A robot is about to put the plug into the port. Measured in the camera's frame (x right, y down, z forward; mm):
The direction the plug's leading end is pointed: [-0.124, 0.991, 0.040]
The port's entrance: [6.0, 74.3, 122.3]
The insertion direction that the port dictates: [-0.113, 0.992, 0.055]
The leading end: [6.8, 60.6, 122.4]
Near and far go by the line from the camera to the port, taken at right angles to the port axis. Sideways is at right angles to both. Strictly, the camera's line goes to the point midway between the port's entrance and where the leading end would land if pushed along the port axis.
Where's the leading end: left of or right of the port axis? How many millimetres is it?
left, 0.8 mm
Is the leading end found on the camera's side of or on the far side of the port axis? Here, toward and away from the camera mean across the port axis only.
far side
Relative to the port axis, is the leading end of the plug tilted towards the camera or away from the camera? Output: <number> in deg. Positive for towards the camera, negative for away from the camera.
1
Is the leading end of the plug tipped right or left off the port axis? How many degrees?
left, 1°
